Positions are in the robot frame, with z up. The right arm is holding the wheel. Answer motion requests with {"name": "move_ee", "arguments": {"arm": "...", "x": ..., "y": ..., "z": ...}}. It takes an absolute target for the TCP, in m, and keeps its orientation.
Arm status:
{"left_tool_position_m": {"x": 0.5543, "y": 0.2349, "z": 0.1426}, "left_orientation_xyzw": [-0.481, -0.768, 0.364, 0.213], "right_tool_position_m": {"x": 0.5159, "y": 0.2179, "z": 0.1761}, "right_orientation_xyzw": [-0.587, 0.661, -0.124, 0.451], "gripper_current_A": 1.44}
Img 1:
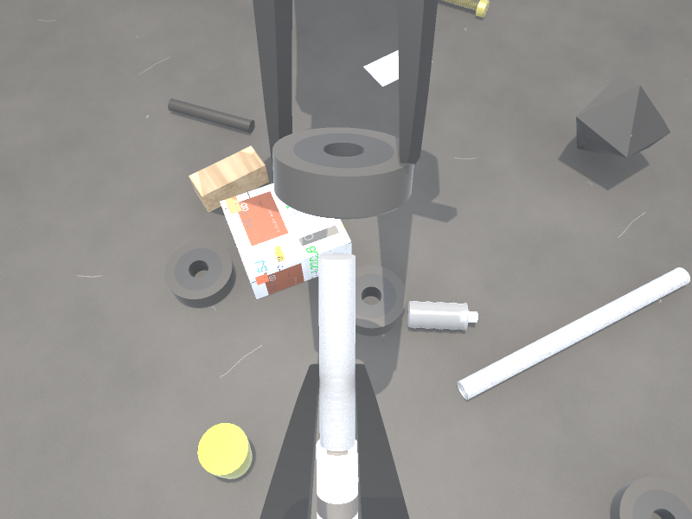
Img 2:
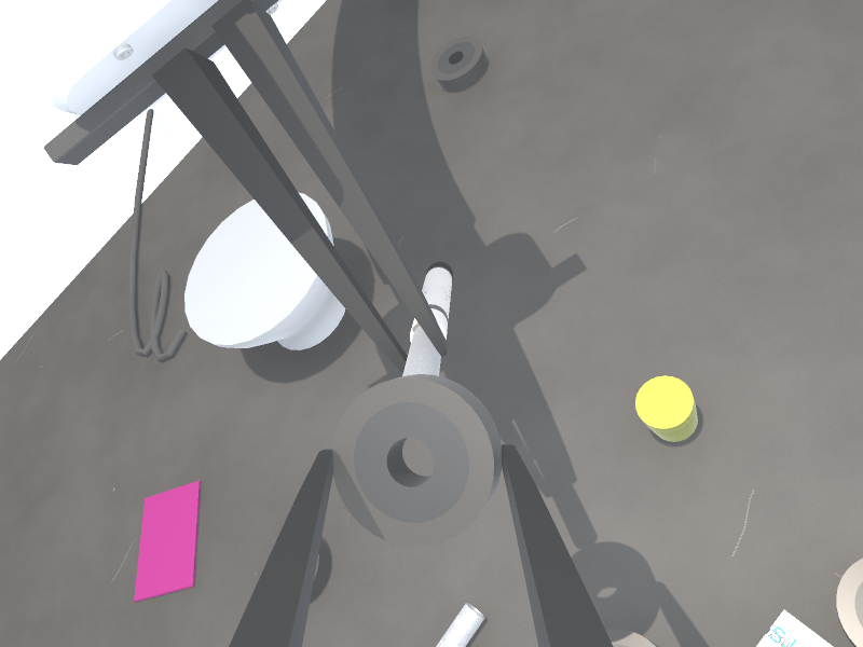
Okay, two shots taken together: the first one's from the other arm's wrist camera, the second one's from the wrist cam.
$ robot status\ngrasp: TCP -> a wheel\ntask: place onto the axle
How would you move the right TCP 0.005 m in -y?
{"name": "move_ee", "arguments": {"arm": "right", "x": 0.5159, "y": 0.2129, "z": 0.1761}}
